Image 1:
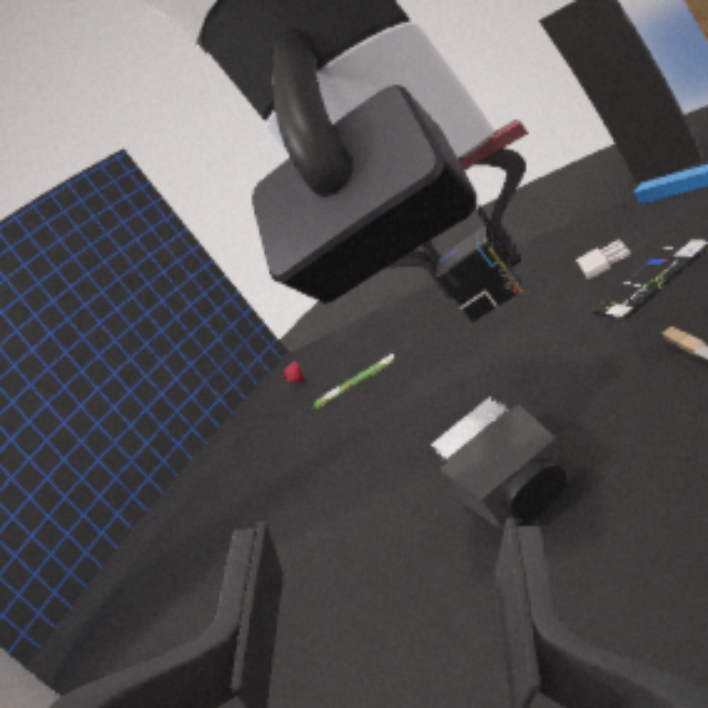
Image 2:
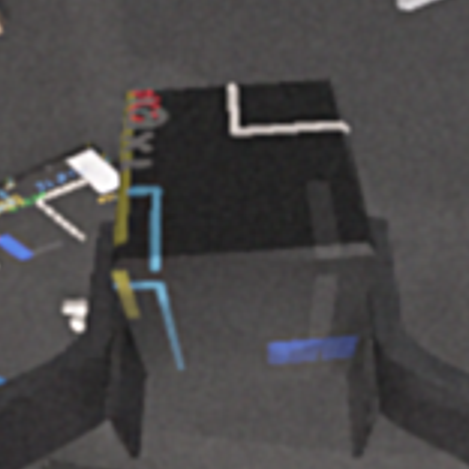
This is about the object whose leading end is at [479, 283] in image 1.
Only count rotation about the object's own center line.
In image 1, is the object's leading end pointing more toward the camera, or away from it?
Toward
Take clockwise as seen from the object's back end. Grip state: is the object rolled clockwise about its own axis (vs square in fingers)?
Yes
